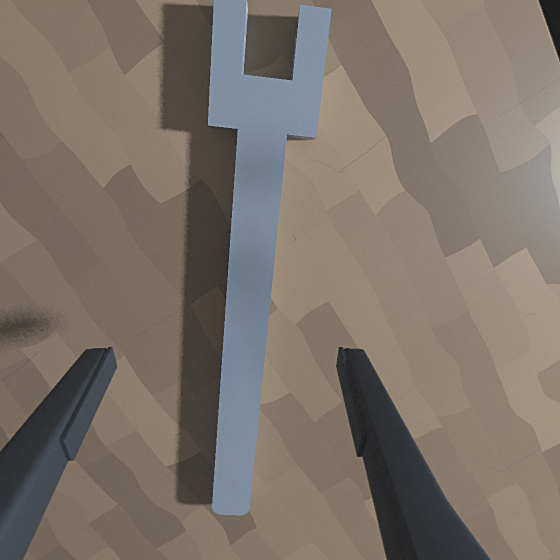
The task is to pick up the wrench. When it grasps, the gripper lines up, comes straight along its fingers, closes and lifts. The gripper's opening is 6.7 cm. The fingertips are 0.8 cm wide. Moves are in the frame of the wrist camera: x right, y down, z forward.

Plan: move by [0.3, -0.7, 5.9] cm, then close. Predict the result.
It's held firmly, and lifts cleanly.
